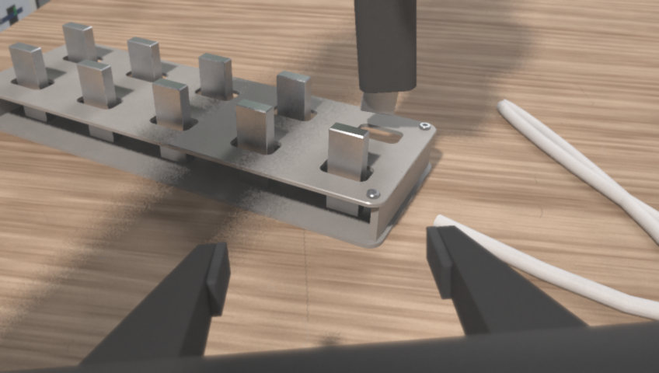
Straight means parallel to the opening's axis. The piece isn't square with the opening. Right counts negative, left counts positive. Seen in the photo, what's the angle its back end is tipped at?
-7°
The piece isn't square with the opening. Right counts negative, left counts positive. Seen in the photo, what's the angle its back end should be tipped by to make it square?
7°
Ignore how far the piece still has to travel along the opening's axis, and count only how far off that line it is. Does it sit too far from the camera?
Yes.
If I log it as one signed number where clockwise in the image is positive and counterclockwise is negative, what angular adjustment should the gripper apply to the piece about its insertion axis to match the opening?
23°
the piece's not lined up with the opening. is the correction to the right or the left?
to the right
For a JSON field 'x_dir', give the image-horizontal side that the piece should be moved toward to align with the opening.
right
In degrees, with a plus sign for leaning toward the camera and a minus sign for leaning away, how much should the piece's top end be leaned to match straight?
+5°
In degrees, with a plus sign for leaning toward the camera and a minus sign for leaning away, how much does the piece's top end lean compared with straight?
-5°
